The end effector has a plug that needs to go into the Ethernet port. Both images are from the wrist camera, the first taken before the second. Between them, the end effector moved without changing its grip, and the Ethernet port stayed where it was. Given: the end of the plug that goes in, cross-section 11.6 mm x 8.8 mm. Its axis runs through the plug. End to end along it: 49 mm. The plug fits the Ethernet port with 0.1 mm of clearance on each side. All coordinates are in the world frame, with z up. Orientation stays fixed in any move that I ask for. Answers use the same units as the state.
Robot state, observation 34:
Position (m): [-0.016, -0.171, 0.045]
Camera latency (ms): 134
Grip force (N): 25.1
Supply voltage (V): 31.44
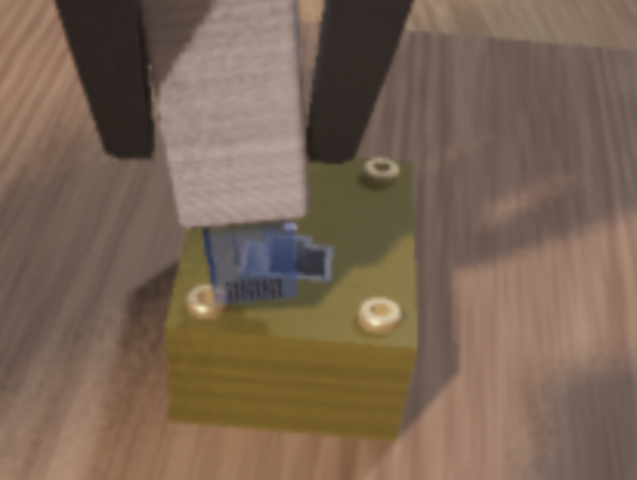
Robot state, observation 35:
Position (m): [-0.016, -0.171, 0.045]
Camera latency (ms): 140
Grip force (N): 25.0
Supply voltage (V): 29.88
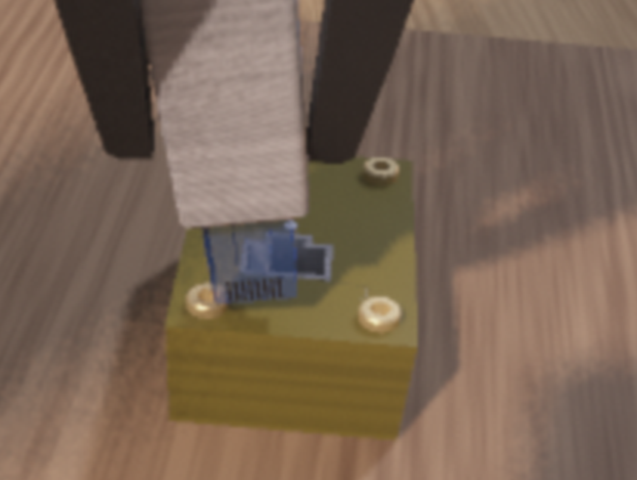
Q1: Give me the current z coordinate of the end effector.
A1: 0.045 m

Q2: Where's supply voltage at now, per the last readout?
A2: 29.88 V
